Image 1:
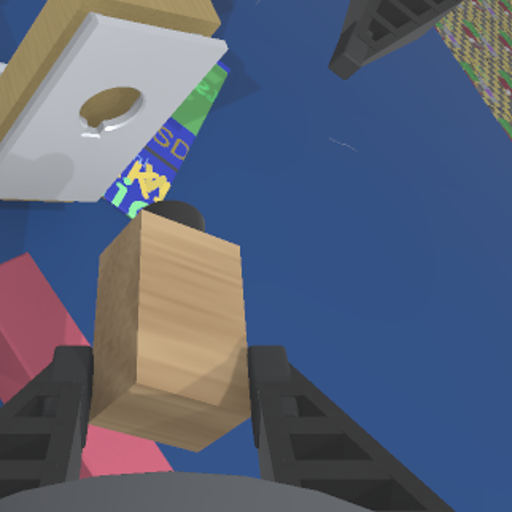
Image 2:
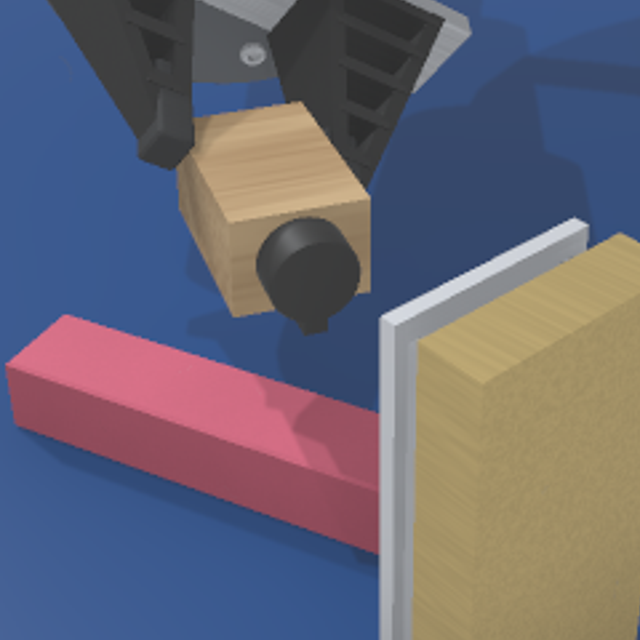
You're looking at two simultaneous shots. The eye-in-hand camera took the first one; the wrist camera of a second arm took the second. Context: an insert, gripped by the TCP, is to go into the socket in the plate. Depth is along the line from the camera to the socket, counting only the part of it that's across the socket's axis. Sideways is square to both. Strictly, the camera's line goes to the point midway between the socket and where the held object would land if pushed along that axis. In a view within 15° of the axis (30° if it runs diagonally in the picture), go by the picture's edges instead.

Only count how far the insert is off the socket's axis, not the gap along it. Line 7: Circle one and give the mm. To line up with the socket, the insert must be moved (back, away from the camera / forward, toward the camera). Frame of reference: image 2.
Back, away from the camera, 3.7 mm

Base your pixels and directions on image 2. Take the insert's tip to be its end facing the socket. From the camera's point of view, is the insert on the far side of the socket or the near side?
The near side

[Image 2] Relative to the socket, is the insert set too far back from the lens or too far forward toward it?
Too far forward toward the lens, 3.7 mm.

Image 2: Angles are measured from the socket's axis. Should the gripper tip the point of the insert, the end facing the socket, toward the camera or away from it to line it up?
Away from it

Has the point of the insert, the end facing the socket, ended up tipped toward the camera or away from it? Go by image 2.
Toward the camera

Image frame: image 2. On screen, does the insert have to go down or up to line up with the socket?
Down

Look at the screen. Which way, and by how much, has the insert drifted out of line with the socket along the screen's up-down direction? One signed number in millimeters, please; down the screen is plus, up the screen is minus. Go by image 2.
-3.4 mm

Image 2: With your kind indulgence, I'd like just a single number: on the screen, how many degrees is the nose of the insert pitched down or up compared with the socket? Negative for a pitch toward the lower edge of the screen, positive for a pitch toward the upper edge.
-15.3°

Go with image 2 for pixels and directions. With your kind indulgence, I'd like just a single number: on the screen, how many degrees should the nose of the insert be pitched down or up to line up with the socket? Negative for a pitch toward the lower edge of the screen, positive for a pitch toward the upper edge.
+15.3°

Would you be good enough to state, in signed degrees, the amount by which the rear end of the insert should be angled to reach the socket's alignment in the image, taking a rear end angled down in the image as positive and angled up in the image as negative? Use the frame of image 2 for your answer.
+15.3°
